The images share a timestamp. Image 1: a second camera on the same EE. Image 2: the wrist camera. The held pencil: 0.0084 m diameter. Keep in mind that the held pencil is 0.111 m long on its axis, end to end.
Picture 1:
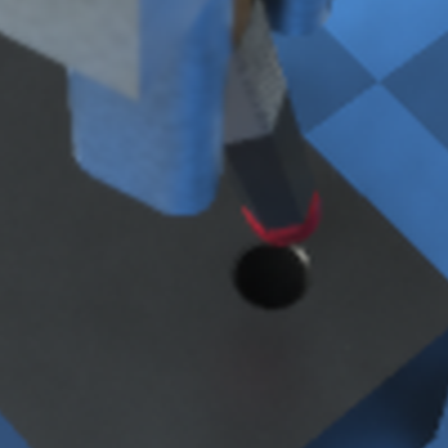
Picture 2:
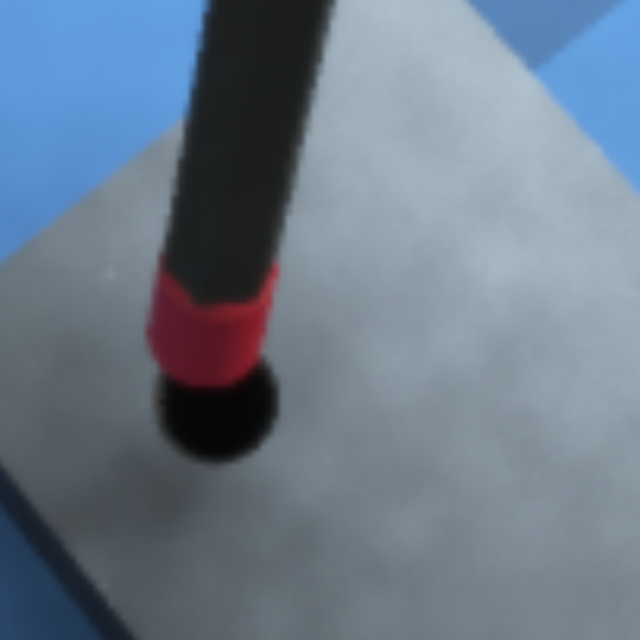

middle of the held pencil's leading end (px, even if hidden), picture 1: (284, 210)
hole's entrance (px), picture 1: (271, 273)
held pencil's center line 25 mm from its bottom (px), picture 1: (270, 175)
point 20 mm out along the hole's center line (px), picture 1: (277, 199)
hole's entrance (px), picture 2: (216, 399)
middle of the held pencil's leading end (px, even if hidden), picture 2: (203, 342)
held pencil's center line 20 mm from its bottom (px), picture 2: (233, 188)
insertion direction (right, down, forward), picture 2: [-0.02, 0.44, 0.90]
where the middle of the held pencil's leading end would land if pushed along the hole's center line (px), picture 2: (205, 392)
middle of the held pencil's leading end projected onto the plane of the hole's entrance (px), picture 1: (278, 277)

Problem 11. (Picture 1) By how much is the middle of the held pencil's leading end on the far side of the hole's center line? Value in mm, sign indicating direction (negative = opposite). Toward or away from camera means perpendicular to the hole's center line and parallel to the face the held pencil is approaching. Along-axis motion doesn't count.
-0.5

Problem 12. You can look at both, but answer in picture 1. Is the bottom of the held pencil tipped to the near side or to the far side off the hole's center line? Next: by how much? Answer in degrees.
19° to the far side

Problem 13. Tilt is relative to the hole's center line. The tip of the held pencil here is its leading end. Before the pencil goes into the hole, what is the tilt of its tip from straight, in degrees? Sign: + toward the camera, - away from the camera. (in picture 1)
-19°

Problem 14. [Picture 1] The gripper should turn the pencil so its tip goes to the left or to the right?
So the tip goes to the left.

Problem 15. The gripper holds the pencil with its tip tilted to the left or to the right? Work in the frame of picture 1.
The tip is tilted to the right.

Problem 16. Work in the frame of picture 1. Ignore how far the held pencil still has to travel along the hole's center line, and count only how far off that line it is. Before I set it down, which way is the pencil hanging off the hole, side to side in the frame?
Right

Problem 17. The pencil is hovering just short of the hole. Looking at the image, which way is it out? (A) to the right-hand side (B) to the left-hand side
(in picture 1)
A
